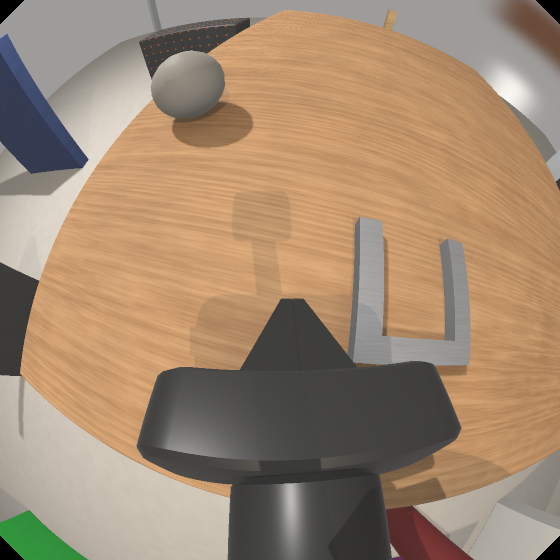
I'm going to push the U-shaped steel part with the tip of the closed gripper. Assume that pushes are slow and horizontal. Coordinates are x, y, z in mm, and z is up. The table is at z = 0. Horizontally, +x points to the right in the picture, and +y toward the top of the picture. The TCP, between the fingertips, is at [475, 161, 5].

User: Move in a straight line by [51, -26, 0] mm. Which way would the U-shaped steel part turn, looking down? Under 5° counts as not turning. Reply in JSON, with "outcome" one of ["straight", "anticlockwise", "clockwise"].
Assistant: {"outcome": "anticlockwise"}

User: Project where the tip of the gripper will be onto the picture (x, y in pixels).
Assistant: [379, 345]

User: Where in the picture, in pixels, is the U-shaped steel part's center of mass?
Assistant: [418, 308]

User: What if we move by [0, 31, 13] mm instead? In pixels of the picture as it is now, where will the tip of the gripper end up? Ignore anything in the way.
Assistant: [292, 241]

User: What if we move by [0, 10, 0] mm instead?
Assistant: [291, 285]

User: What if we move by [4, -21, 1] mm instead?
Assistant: [300, 339]
